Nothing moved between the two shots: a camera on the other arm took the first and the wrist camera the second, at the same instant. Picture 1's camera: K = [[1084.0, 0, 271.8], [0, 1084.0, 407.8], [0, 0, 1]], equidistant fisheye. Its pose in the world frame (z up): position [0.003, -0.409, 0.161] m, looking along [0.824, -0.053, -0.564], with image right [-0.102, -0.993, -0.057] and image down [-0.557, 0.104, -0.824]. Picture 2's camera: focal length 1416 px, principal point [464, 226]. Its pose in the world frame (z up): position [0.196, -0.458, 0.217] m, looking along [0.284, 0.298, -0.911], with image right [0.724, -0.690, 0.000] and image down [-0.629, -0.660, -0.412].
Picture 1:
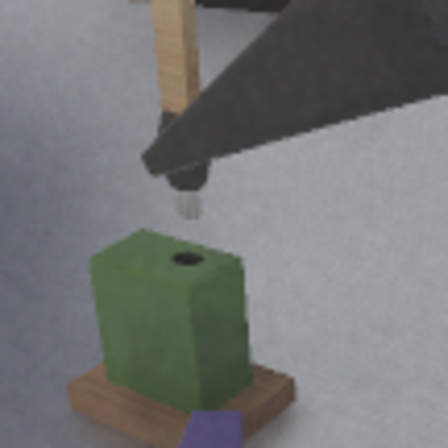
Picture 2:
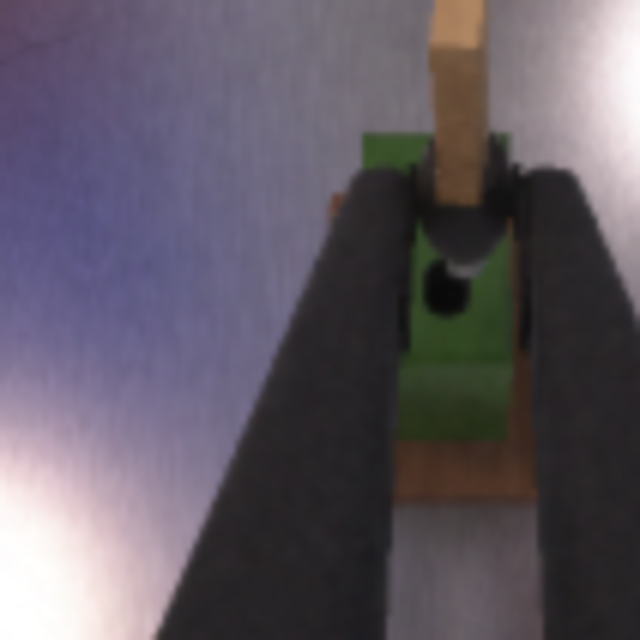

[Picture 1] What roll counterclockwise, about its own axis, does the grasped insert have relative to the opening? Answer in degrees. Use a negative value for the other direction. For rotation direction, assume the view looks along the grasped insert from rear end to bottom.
-6

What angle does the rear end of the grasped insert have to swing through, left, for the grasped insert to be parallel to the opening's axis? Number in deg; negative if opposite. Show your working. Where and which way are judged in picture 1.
Bottom at [190, 214]
50 mm back along its center line: [173, 14]
If it were straight, that would be at [170, 13]
The difference has a component of 2.7 px right
At about 4.5 px/mm, that's 2.7 / 4.5 = 0.6 mm
Its rear end leans asin(0.6 / 50) = 1° that way, so its bottom points left
Final answer: 1

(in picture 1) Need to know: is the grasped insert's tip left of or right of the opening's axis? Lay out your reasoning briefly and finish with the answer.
Bottom at [190, 214], opening at [187, 258]
Gap along the axis ≈ 10.8 mm
Pushed straight in, it lands at [194, 254]
Its miss has a component of 6.8 px right
Scale that way ≈ 4.08 px/mm
Offset = 6.8 / 4.08 = 1.7 mm
Final answer: Right

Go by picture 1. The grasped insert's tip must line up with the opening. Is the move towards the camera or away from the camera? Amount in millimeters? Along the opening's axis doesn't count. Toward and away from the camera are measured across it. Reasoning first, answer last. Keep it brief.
Picture 1: bottom at [190, 214], opening at [187, 258]
Picture 2: bottom at [466, 253], opening at [446, 287]
Let g be the gap along the axis, d the offset away from picture 1's camera, and s the offset to the right in picture 1
s ≈ 1.7 mm
In picture 1 it looks 10.6 mm out along the axis: 0.9 g + 0.44 d = 10.6
In picture 2 it looks 2.6 mm across the axis (right is positive): 0.74 d + 0.67 s = 2.6
Solving: g = 10.8 mm, d = 2.0 mm
Final answer: 2.0 mm towards
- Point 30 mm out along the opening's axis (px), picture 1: [176, 144]
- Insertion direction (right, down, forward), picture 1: [0.06, 0.82, 0.56]
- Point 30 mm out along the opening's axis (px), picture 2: [443, 187]
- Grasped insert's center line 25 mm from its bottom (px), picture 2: [464, 167]
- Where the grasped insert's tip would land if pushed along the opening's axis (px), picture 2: [466, 285]

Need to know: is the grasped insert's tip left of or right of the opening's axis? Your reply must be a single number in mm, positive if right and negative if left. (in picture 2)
2.6
